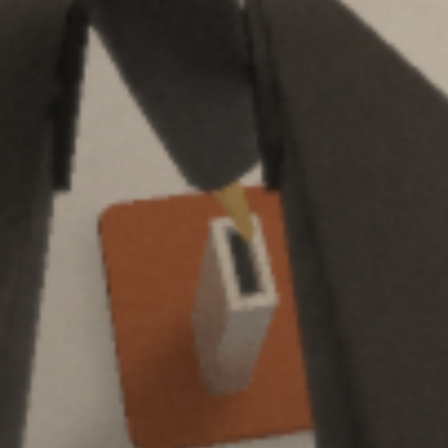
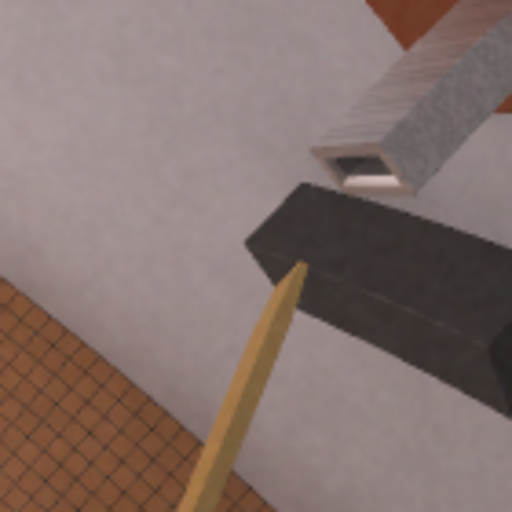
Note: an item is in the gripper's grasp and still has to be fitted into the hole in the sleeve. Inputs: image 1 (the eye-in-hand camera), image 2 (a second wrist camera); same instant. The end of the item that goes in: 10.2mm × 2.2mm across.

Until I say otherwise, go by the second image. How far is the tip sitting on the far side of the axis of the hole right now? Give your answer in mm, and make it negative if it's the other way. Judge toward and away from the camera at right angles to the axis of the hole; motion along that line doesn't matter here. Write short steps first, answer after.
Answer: The second image: tip at (291, 276), hole at (360, 170)
The first image: tip at (233, 212), hole at (243, 260)
Let g be the gap along the axis, d the offset away from the second image's camera, and s the offset to the right in the second image
s ≈ 2.8 mm
In the second image it looks 16.3 mm out along the axis: 0.89 g + 0.45 d - 0.01 s = 16.3
In the first image it looks -3.6 mm across the axis (right is positive): -0.77 d - 0.64 s = -3.6
Solving: g = 17.2 mm, d = 2.3 mm
Answer: +2.3
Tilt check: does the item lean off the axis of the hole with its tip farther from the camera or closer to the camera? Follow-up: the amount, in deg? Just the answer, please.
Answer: Farther, 9°
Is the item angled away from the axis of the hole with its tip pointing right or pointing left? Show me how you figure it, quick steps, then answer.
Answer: Tip at (291, 276)
30 mm back along its center line: (205, 486)
If it were straight, that would be at (135, 445)
The difference has a component of 76.7 px right
At about 8.3 px/mm, that's 76.7 / 8.3 = 9.2 mm
Its rear end leans asin(9.2 / 30) = 18° that way, so its tip points left
Answer: Left
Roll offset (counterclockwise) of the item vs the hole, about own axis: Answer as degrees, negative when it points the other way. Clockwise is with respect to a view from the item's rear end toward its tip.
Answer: +22
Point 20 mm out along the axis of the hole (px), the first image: (258, 207)
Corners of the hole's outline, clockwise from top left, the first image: (227, 231), (245, 228), (260, 290), (241, 293)
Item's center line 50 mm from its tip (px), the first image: (208, 147)
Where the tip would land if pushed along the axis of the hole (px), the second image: (371, 191)
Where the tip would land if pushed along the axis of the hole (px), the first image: (222, 257)
